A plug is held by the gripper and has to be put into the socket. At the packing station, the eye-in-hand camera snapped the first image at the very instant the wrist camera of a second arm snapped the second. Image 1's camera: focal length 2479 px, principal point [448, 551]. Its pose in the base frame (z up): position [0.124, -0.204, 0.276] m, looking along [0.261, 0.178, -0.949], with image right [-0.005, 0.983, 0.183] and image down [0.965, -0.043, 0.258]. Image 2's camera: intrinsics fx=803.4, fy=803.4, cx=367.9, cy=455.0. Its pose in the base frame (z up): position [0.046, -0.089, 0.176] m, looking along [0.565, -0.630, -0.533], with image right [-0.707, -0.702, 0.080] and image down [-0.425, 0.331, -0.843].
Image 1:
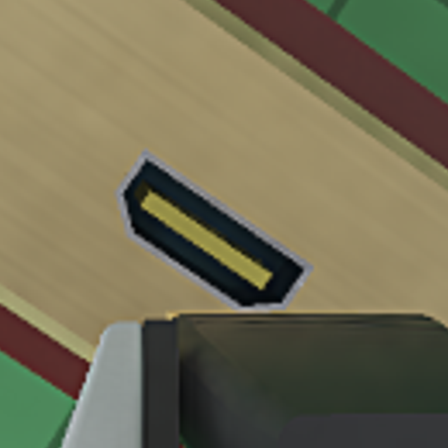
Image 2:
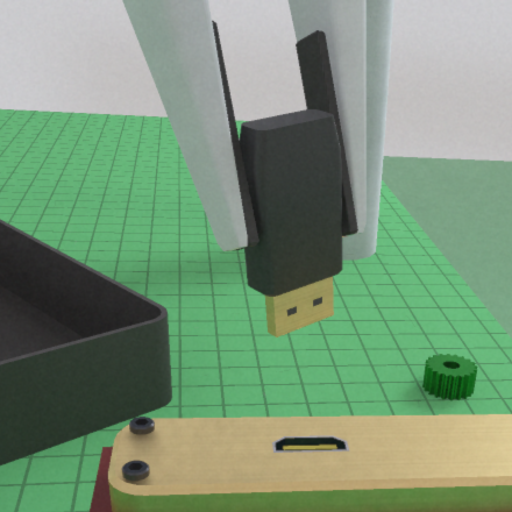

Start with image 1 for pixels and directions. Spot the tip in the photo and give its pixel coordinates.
[270, 345]
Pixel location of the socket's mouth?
[207, 242]
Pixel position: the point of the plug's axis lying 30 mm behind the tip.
[387, 444]
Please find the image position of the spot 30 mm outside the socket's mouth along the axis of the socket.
[249, 307]
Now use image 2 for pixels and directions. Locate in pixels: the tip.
[298, 322]
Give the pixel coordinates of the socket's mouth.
[310, 444]
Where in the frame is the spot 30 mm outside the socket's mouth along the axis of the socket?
[316, 309]
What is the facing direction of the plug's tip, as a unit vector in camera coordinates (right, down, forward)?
[0.00, 0.81, 0.59]
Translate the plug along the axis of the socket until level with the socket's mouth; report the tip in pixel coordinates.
[294, 440]
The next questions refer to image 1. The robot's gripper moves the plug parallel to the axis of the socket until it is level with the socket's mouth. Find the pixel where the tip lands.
[230, 283]
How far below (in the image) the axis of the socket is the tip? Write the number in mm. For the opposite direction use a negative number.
+3.2
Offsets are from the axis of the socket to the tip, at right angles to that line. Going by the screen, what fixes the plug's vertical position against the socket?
Bring it higher
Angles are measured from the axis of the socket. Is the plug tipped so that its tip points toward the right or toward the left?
Its tip points toward the left.
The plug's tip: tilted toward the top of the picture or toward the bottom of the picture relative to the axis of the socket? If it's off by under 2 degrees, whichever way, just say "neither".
neither
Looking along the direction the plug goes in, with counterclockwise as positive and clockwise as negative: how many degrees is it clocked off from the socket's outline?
33°
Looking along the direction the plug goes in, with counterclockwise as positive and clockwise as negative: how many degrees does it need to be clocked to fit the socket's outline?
-33°
